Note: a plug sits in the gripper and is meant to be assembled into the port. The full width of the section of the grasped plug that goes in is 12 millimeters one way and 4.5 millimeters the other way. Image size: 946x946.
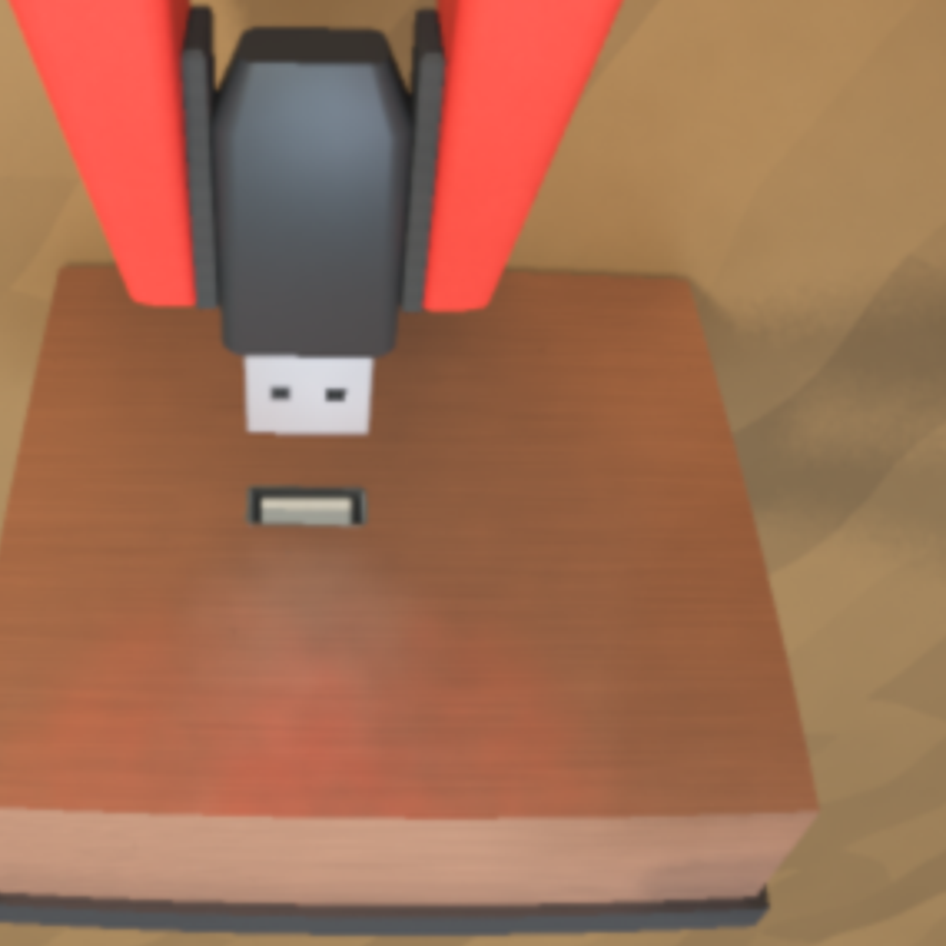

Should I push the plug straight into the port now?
Yes. It's lined up and straight, so push it straight in.
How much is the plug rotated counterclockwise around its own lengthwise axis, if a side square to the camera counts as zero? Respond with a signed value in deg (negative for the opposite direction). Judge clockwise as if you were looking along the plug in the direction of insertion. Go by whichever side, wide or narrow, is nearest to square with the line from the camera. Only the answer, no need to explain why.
0
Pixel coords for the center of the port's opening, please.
(306, 505)
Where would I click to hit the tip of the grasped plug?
(307, 418)
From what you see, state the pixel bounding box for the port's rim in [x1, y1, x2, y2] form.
[247, 487, 364, 524]
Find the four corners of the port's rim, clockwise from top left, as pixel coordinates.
(249, 487), (364, 489), (364, 524), (247, 523)
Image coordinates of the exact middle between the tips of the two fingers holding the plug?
(310, 283)
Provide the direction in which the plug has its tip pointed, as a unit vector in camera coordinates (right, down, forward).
[0.00, 0.62, 0.78]
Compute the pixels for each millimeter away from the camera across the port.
7.1
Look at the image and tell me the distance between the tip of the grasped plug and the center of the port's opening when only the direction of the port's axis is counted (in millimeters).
13.5 mm
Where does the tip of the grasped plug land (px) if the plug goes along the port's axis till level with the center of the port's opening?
(306, 504)
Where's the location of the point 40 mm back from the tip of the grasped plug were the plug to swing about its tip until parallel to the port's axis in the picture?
(311, 69)
